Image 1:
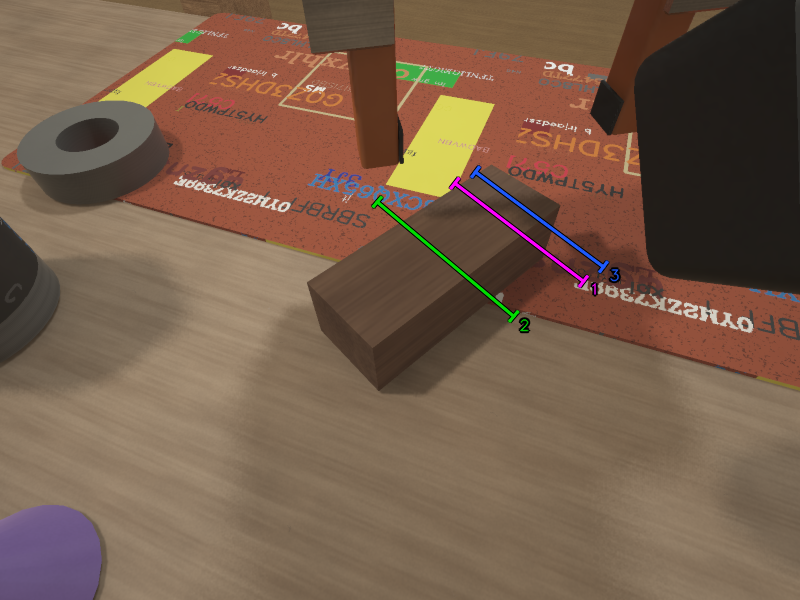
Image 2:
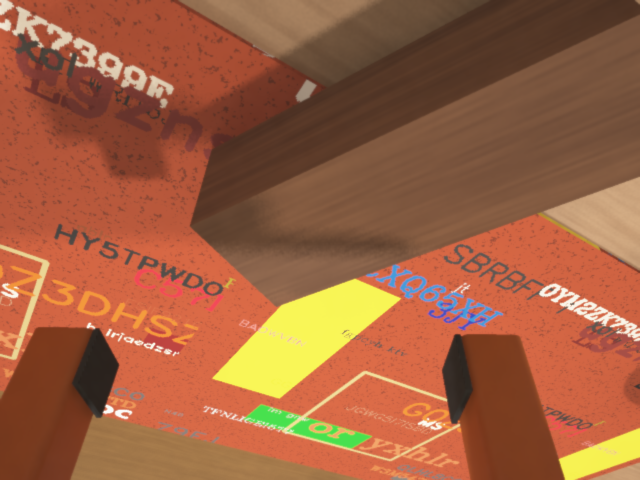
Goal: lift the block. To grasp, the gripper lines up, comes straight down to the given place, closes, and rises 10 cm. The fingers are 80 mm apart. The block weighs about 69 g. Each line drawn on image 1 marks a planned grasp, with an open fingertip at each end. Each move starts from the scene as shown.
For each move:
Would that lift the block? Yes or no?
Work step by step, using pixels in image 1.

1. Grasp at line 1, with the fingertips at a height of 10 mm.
Open fingertips: (454, 183) and (583, 281)
Way in: clear.
The fingers overlap it by 21 mm from their tips.
Width at the pads: 36 mm
Once gripped, the pads press on it head-on.
Weight: about 69 g
Center of mass: (439, 268), 46 mm horizontally from the middle of where it's gripped
The pads can hold that.
Answer: Yes

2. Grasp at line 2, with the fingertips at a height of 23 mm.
Open fingertips: (377, 201) and (513, 316)
Way in: clear.
The fingers overlap it by 8 mm from their tips.
Width at the pads: 36 mm
Once gripped, the pads press on it head-on.
Weight: about 69 g
Center of mass: (439, 268), 1 mm horizontally from the middle of where it's gripped
The pads can hold that.
Answer: Yes
